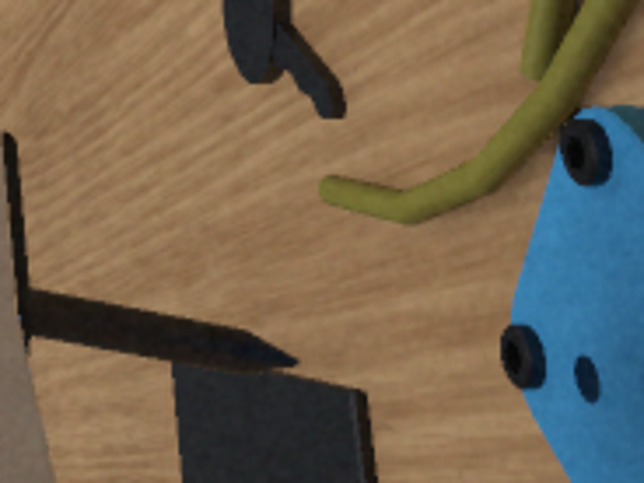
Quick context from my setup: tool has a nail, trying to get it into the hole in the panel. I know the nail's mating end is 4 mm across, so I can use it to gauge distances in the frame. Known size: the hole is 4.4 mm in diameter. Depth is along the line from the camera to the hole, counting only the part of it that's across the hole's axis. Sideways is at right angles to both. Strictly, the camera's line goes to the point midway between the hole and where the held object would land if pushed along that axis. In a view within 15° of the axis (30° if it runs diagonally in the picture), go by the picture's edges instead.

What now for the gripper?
Swing the nail's tail end 12° toward the bottom of the picture and 14° further from the camera, pivoting on its tip. Shift the nail 3.2 mm toward the bottom of the picture and 1.3 mm nearer to the camera. Then push it straight in.
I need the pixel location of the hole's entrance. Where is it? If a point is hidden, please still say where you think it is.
(587, 379)
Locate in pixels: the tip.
(297, 362)
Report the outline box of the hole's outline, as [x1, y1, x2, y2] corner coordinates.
[574, 354, 600, 404]
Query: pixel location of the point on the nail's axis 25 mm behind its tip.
(59, 317)
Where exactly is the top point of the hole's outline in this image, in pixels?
(582, 354)
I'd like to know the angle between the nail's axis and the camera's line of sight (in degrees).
57°
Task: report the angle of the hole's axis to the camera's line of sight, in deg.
61°
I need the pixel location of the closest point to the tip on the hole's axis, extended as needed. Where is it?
(308, 399)
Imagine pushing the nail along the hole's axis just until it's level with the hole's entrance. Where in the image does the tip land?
(573, 343)
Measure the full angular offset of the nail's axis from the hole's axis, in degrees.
18°
